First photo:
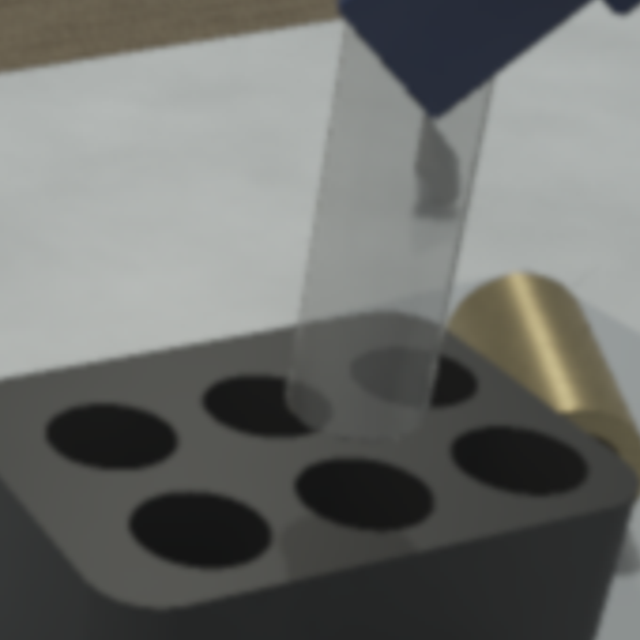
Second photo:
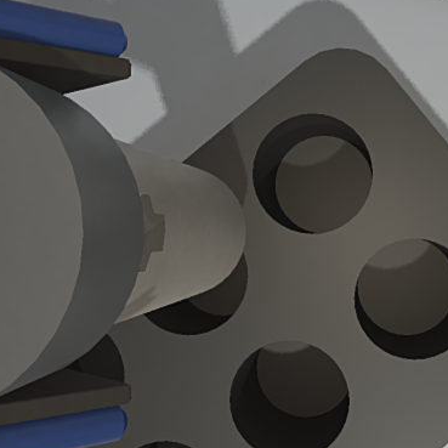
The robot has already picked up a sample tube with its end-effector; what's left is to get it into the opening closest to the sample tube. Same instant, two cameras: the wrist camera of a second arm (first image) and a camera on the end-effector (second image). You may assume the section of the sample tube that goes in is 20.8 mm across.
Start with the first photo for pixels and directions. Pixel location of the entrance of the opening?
(364, 493)
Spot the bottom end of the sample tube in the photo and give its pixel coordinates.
(354, 410)
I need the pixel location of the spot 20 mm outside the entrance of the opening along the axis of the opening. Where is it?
(385, 383)
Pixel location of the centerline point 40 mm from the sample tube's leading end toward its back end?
(400, 159)
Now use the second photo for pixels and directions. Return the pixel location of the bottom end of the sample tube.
(183, 231)
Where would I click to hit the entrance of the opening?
(188, 275)
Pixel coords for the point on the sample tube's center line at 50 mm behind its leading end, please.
(66, 231)
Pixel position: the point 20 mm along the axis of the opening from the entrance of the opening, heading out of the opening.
(160, 282)
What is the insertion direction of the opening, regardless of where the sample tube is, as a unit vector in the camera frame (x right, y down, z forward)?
[0.04, 0.00, 1.00]
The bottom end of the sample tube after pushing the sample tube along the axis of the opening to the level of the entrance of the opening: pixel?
(207, 231)
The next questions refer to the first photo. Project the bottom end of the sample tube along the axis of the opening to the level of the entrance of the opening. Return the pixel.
(335, 515)
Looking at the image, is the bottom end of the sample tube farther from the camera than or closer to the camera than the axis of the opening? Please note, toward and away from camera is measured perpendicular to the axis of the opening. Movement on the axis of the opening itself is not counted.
Closer
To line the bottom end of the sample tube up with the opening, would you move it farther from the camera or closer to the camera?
Farther
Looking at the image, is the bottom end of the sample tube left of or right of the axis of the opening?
Left
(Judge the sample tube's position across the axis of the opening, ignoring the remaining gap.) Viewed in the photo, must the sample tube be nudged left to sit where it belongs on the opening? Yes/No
No
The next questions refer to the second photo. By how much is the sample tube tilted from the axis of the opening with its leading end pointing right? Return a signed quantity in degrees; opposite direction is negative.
0
